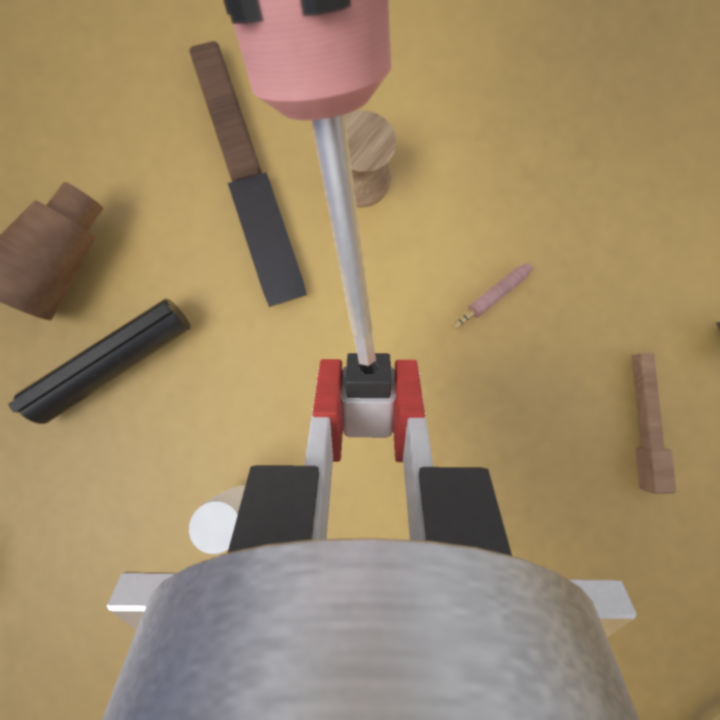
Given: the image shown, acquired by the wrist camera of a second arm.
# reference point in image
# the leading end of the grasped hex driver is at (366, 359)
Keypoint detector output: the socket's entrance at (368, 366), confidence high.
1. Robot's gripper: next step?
Tilt the grasped hex driver's rear end 6 degrees right and 4 degrees away from the camera, pivoting on its tip. Roll it 20 degrees counterclockwise, as seen from its rear end. Move the grasped hex driver 7.3 mm away from the camera. Then slide it straight in.
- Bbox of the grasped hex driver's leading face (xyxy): [358, 352, 375, 366]
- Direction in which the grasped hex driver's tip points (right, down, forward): [0.12, 0.64, 0.76]
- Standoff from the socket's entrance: 10.4 mm
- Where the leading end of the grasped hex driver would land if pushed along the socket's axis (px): (366, 387)
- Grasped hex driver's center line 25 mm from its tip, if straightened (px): (367, 268)
